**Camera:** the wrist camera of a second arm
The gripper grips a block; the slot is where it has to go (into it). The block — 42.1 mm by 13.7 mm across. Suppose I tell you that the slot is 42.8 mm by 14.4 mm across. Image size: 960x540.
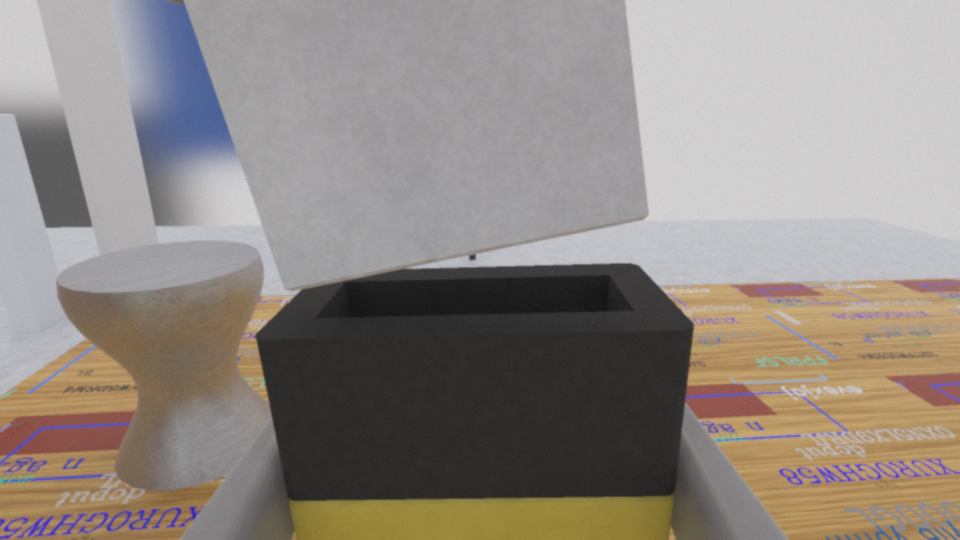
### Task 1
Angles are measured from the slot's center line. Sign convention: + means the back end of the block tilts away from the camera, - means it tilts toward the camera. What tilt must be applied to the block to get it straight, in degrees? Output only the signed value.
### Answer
-2
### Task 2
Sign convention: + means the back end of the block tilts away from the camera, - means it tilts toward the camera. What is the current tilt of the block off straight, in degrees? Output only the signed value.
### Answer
+2
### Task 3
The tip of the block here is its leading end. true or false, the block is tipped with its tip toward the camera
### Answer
true
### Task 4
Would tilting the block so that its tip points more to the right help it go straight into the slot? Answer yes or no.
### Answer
no
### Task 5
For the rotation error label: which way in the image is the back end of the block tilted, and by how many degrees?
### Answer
Left, 10°
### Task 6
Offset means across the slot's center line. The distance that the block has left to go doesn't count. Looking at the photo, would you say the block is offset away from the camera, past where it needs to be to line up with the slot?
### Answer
No
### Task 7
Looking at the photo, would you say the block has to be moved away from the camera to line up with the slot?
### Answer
Yes
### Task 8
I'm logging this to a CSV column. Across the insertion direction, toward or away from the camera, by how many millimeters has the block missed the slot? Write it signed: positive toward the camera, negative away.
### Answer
8
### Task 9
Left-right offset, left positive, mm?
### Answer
1 mm
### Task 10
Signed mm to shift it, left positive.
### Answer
-1 mm
